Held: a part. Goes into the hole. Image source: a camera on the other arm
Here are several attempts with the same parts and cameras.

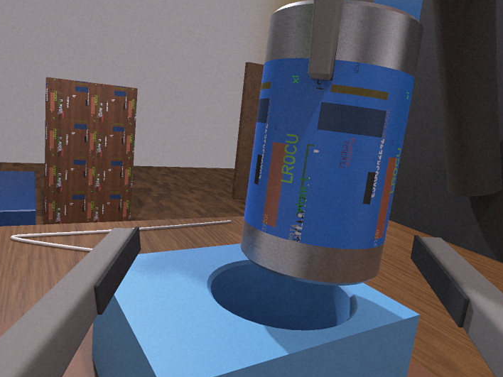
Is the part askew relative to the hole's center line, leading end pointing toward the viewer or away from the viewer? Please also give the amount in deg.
Toward, 2°
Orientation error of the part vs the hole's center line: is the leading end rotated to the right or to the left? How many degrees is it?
Left, 1°
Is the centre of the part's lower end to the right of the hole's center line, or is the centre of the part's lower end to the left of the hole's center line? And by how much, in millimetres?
Right, 10.6 mm
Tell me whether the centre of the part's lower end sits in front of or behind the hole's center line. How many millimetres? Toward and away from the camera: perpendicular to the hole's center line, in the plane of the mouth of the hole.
In front, 6.5 mm
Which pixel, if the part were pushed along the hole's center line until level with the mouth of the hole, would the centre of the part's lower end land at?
x=301, y=297
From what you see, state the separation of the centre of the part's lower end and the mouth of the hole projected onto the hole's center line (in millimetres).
20.5 mm

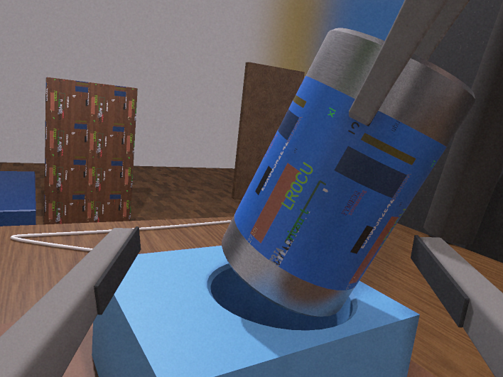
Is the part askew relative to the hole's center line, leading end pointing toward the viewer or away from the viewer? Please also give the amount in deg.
Away, 4°
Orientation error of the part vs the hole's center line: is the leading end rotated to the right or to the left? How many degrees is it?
Left, 20°
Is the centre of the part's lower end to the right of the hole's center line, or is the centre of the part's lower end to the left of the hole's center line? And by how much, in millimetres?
Left, 1.6 mm
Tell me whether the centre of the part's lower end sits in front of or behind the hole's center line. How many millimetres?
In front, 5.5 mm
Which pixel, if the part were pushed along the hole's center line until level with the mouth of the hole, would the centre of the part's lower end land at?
x=277, y=292
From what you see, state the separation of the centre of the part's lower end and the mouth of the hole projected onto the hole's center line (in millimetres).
11.6 mm

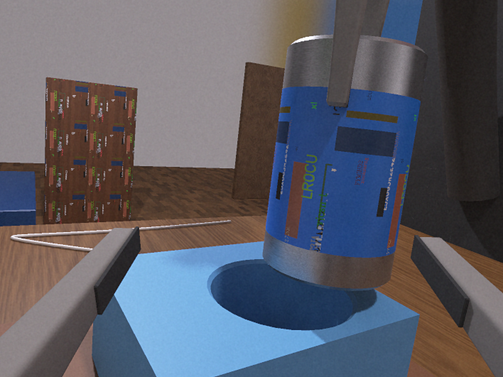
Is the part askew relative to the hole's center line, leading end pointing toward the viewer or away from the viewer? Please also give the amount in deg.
Toward, 3°
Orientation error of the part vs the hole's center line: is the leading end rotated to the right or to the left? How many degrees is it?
0°
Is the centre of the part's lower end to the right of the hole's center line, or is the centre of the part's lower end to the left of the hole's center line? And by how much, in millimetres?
Right, 19.9 mm
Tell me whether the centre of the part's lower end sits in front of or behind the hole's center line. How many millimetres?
Behind, 10.2 mm
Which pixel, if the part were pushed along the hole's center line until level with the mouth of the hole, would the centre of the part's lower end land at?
x=321, y=287
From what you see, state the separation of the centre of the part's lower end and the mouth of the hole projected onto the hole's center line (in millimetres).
12.0 mm

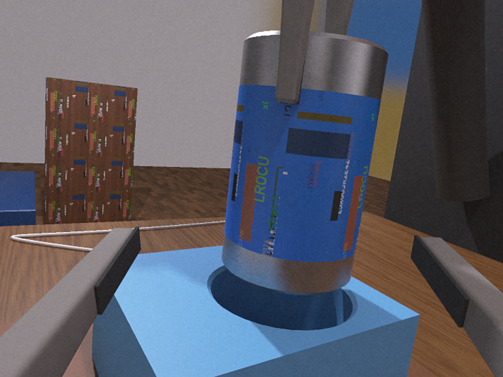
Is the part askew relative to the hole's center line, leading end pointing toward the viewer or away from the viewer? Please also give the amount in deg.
0°
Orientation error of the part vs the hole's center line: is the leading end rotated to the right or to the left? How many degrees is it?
0°
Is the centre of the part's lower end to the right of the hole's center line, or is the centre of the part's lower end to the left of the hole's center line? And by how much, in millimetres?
Right, 0.4 mm
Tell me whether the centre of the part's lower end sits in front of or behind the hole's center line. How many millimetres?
Behind, 2.8 mm
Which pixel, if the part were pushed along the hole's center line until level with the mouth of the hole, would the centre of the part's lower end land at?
x=282, y=286
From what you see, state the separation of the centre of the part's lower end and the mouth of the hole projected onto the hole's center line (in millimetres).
10.8 mm

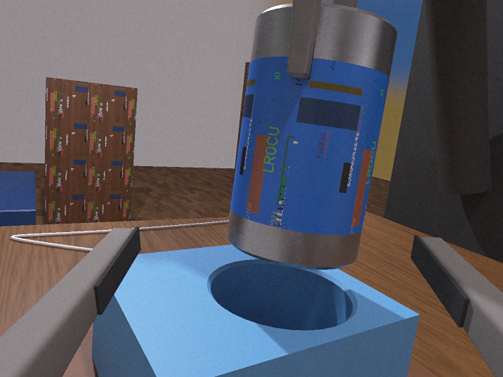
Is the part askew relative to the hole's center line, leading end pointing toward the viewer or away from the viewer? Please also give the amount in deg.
Toward, 4°
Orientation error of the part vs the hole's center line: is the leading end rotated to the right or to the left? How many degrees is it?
Left, 1°
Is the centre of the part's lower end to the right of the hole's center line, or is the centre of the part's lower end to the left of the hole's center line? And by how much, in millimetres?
Right, 1.7 mm
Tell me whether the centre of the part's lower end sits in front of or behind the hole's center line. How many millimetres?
Behind, 3.0 mm
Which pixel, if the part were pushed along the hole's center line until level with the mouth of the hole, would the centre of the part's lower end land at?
x=285, y=286
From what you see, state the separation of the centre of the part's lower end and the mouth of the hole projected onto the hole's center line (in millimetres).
21.4 mm

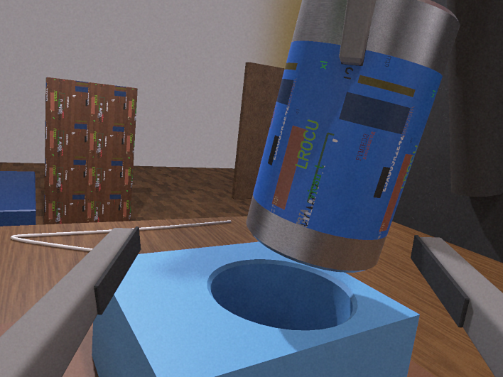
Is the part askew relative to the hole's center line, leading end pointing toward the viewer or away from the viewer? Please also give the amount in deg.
Away, 2°
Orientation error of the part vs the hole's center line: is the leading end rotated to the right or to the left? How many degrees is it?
Left, 8°
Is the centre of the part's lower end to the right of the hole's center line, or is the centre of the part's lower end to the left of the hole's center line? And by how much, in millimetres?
Right, 10.7 mm
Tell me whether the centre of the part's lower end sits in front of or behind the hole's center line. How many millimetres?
In front, 0.6 mm
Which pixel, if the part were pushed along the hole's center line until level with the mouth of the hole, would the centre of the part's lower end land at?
x=302, y=292
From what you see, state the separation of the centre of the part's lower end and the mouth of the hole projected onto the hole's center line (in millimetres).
27.6 mm

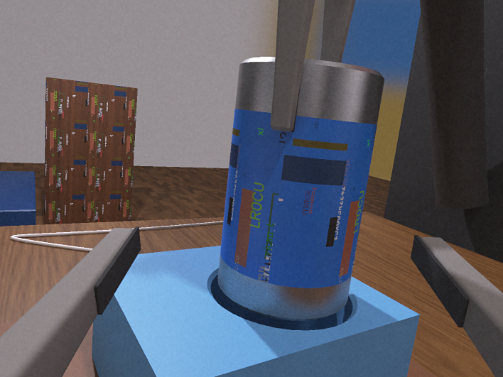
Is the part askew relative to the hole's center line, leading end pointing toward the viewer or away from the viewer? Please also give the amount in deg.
0°
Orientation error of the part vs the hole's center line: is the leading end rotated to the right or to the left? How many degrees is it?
0°
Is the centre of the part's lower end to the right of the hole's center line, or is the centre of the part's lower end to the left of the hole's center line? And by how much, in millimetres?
0.0 mm
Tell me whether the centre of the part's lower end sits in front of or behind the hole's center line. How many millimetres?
0.0 mm
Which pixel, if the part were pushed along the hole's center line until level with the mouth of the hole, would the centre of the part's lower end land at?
x=281, y=288
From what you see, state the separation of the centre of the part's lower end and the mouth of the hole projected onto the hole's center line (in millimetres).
0.1 mm
